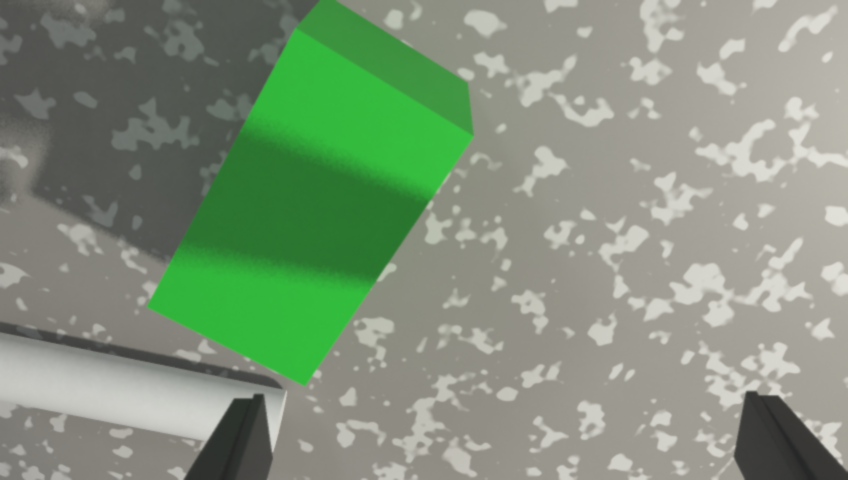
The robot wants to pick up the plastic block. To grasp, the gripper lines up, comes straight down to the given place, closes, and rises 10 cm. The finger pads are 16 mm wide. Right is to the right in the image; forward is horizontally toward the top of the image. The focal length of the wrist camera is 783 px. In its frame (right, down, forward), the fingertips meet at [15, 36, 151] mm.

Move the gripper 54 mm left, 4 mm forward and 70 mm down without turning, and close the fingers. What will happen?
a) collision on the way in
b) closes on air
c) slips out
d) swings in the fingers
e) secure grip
e

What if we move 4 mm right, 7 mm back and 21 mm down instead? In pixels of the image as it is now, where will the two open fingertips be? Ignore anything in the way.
[311, 390] and [719, 388]

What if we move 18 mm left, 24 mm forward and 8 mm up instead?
[143, 340] and [669, 336]

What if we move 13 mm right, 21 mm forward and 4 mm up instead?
[325, 345] and [841, 341]

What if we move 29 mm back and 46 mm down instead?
[313, 399] and [658, 397]
